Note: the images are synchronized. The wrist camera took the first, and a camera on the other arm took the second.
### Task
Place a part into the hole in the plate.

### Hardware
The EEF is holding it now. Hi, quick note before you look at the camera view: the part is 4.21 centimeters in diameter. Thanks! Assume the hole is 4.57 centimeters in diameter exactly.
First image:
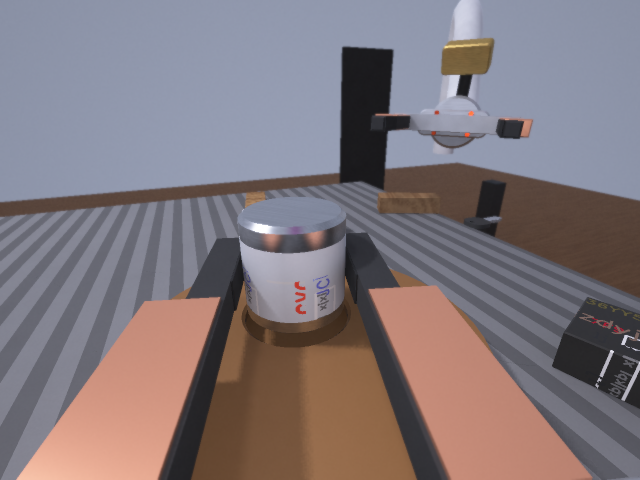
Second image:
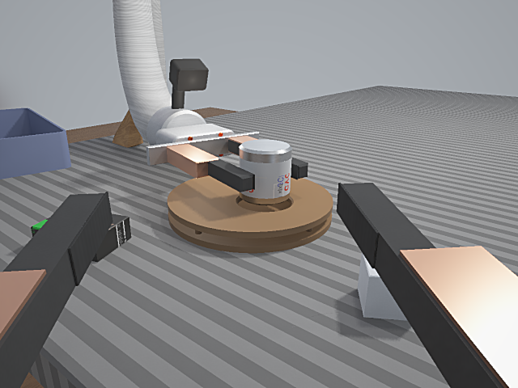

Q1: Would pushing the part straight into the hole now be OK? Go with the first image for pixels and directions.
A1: Yes. It's lined up and straight, so guide it straight in.
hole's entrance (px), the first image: [296, 310]
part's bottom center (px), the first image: [296, 305]
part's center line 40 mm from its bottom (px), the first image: [292, 220]
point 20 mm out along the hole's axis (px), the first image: [295, 270]
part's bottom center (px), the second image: [264, 196]
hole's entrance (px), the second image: [264, 200]
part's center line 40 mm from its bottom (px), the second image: [265, 150]
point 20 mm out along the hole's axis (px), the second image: [265, 177]
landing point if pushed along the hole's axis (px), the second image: [264, 200]
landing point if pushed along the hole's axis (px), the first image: [296, 311]
